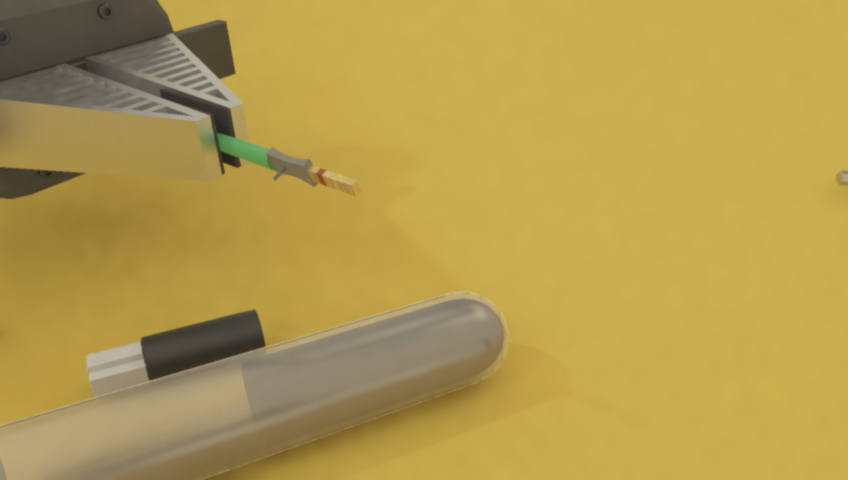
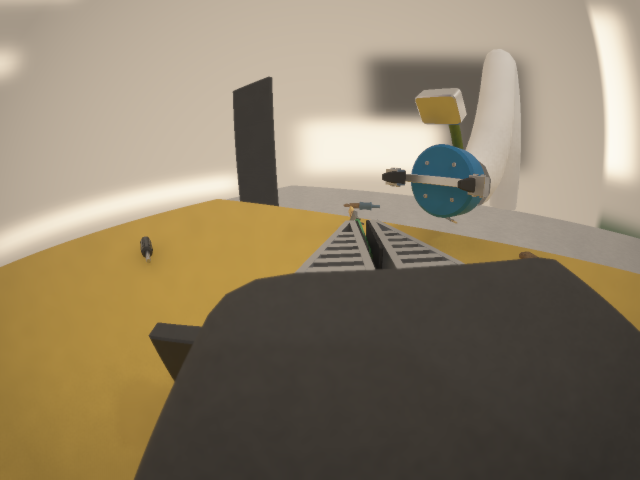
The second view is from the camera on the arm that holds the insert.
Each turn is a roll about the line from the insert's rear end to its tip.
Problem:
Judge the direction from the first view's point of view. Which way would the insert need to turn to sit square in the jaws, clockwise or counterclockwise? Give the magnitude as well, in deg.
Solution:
clockwise, 21°
